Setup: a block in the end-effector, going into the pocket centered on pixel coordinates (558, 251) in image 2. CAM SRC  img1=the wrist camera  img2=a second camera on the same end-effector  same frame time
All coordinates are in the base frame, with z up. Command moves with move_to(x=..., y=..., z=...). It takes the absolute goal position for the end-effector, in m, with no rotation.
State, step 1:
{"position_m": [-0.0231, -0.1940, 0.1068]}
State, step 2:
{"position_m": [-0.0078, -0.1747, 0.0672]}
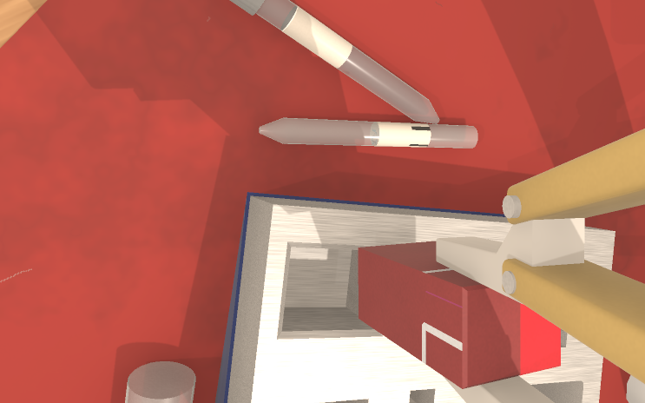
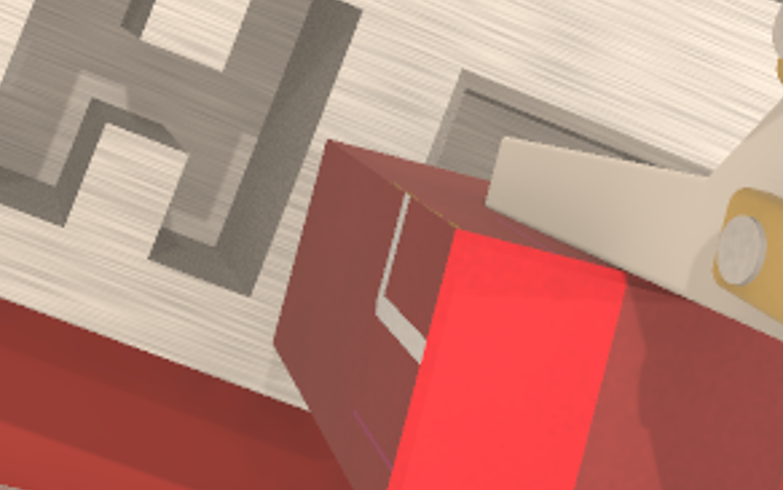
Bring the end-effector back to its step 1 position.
move_to(x=-0.0231, y=-0.1940, z=0.1068)
